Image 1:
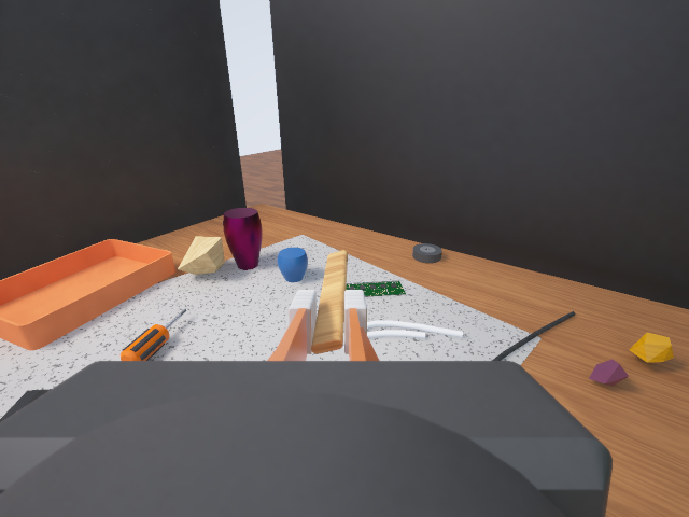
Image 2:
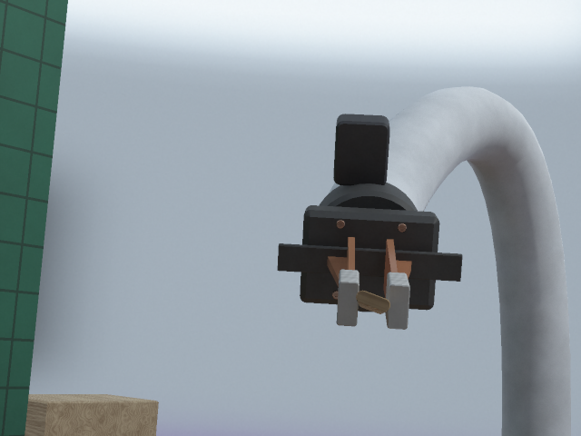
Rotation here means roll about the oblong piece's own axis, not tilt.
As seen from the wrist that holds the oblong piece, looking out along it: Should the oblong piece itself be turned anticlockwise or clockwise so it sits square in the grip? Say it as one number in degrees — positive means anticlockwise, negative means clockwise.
-17
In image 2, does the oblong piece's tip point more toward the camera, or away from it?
toward
